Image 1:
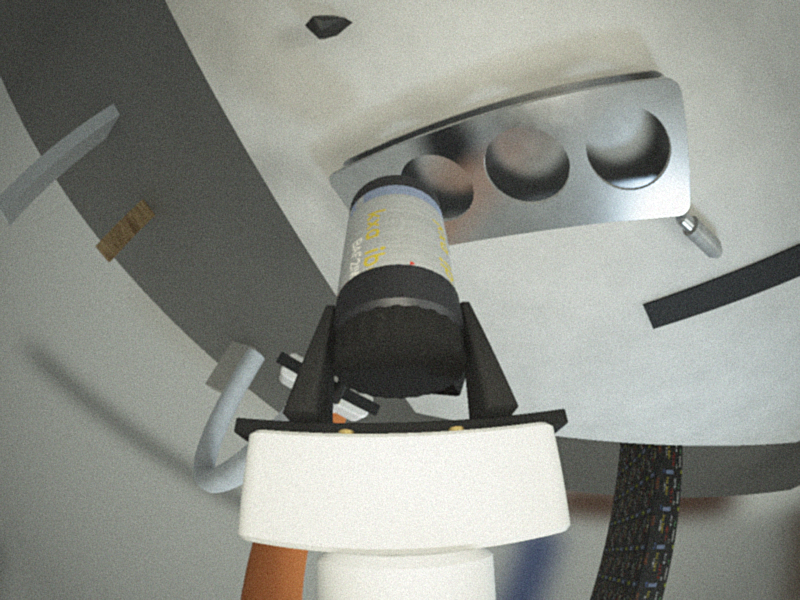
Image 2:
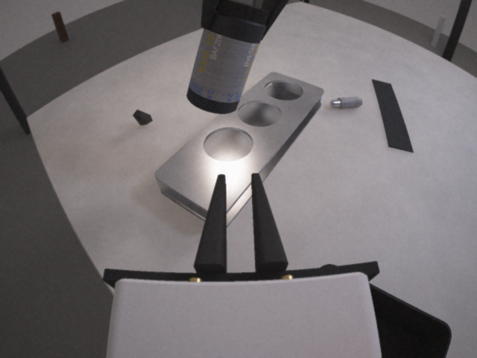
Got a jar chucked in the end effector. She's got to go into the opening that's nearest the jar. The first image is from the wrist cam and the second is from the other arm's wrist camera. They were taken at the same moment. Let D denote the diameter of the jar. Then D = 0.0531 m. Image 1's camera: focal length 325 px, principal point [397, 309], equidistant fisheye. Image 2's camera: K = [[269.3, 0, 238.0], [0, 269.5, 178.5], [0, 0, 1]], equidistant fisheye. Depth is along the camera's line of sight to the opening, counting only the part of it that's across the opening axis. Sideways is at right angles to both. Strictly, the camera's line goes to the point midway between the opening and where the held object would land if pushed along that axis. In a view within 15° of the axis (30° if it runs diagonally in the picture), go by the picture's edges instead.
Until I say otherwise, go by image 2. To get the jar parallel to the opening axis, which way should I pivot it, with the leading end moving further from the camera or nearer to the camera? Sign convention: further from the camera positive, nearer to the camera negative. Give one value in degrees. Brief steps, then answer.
If it were straight, the jar would be seen about 55° from end-on
It's seen about 66° from end-on
Its tail end leans 66 - 55 = 11° further from the camera, so its leading end points nearer to the camera
=> +11
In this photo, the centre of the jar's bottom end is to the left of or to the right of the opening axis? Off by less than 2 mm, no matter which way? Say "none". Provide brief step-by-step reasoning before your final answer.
Leading end at [211, 102], opening at [228, 143]
Gap along the axis ≈ 52.4 mm
Pushed straight in, it lands at [215, 139]
Its miss has a component of 12.4 px to the left
Scale that way ≈ 0.88 px/mm
Offset = 12.4 / 0.88 = 14.1 mm
=> Left
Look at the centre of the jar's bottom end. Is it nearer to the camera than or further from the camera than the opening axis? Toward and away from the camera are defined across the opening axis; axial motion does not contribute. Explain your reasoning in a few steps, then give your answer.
Image 2: leading end at [211, 102], opening at [228, 143]
Image 1: leading end at [395, 213], opening at [435, 190]
Let g be the gap along the axis, d the offset away from image 2's camera, and s the offset to the right in image 2
s ≈ -14.1 mm
In image 2 it looks 43.2 mm out along the axis: 0.72 g + 0.69 d + 0.02 s = 43.2
In image 1 it looks 23.1 mm out along the axis: 0.57 g - 0.82 d = 23.1
Solving: g = 52.4 mm, d = 8.3 mm
=> Further
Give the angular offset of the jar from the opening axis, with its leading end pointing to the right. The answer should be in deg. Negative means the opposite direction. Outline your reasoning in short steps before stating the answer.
Leading end at [211, 102]
50 mm back along its center line: [225, 56]
If it were straight, that would be at [207, 58]
The difference has a component of 18.2 px to the right
At about 1.09 px/mm, that's 18.2 / 1.09 = 16.7 mm
Its tail end leans asin(16.7 / 50) = 20° that way, so its leading end points to the left
=> -20
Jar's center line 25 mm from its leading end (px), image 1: [395, 239]
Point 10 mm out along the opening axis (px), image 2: [227, 136]
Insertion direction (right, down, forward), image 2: [0.02, 0.62, 0.78]
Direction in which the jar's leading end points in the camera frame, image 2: [-0.30, 0.74, 0.61]
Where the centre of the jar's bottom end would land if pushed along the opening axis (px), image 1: [421, 172]
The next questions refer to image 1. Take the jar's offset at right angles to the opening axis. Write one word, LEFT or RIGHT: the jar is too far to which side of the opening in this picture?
LEFT
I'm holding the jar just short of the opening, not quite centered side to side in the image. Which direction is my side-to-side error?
Leftward.
